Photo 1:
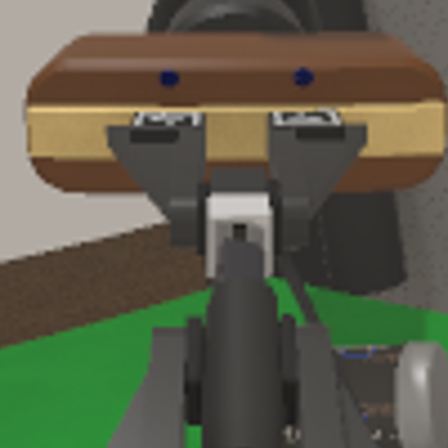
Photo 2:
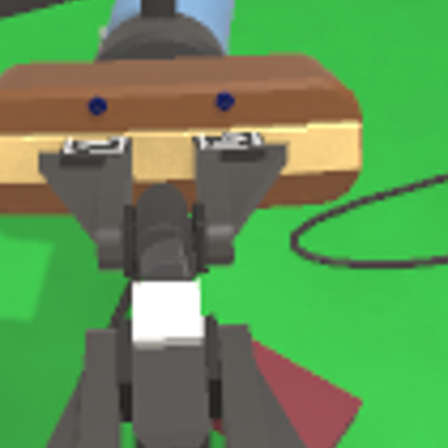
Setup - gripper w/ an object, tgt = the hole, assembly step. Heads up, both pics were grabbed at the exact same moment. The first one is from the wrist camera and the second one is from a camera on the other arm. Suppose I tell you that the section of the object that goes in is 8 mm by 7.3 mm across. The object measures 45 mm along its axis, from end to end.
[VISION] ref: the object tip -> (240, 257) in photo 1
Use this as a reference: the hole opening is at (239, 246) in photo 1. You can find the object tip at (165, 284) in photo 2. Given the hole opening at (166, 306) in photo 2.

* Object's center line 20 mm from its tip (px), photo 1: (240, 342)
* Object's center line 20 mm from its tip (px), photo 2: (165, 246)
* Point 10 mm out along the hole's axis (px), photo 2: (165, 267)
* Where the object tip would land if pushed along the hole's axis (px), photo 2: (166, 305)
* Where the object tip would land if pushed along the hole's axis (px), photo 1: (239, 246)

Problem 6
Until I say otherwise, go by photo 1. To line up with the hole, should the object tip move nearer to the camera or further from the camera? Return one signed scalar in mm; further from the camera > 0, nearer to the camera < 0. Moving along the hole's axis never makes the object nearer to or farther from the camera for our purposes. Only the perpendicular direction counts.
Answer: 0

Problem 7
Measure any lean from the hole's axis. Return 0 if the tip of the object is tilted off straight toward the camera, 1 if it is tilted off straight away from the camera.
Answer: 0

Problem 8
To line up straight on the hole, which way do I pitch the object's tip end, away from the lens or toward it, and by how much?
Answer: Away from the lens, 21.3°
